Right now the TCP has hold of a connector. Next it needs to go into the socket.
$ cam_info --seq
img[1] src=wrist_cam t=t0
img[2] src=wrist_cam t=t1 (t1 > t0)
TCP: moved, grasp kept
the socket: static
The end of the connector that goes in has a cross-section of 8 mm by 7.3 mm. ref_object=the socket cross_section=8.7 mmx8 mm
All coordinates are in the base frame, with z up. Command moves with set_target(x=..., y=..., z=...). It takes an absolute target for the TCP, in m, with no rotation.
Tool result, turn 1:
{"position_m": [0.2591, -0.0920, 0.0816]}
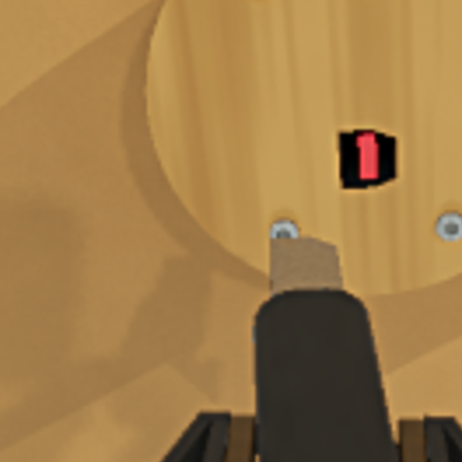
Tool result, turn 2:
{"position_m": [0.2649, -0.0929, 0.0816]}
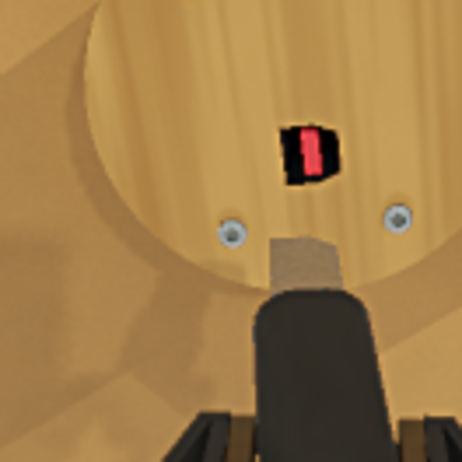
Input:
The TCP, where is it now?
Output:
[0.2649, -0.0929, 0.0816]

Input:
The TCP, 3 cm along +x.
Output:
set_target(x=0.2949, y=-0.0929, z=0.0816)

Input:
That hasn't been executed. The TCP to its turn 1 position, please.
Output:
set_target(x=0.2591, y=-0.0920, z=0.0816)
